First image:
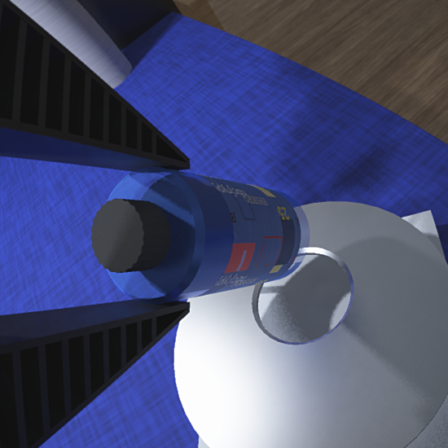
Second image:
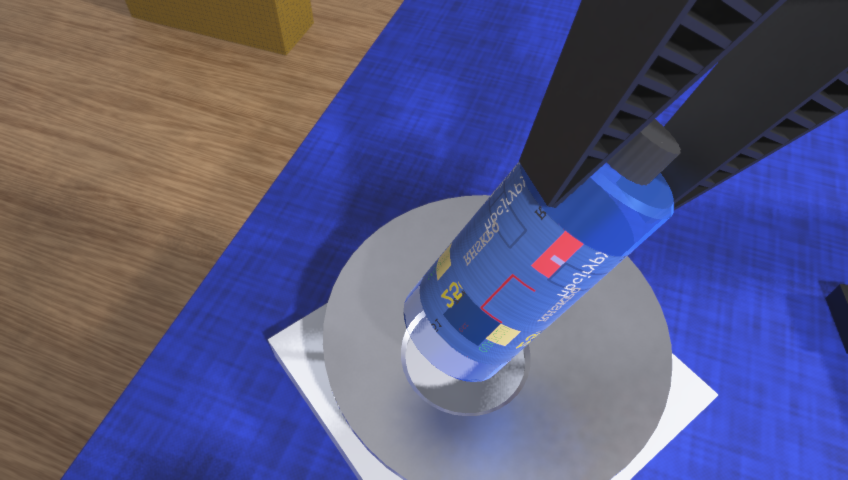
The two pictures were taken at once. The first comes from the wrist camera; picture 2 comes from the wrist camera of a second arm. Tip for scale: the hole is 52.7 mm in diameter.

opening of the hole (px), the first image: [301, 293]
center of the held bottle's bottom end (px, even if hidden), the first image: [269, 235]
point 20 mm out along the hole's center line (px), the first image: [290, 276]
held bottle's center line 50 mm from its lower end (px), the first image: [213, 235]
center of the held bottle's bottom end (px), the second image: [451, 333]
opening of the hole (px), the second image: [465, 352]
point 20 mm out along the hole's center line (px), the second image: [468, 330]
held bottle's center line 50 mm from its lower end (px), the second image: [533, 247]
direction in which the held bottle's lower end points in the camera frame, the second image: [-0.51, 0.64, 0.57]
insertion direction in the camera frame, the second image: [-0.01, 0.60, 0.80]
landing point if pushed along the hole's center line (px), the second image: [447, 377]
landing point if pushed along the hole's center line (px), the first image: [292, 273]

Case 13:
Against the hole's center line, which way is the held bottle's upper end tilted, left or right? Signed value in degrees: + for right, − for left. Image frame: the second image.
28

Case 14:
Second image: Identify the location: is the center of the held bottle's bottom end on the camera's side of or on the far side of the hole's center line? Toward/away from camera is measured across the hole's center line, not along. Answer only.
camera's side

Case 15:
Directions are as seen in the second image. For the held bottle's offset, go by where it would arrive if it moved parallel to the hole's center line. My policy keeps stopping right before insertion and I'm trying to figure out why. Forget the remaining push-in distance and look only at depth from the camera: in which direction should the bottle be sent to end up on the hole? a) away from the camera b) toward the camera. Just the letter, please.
a

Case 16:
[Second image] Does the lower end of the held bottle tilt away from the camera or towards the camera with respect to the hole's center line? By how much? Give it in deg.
towards, 16 deg

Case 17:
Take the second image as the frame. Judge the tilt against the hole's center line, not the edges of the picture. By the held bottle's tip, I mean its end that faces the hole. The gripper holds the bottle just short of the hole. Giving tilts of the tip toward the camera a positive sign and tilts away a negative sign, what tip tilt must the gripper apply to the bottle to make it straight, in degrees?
-16°
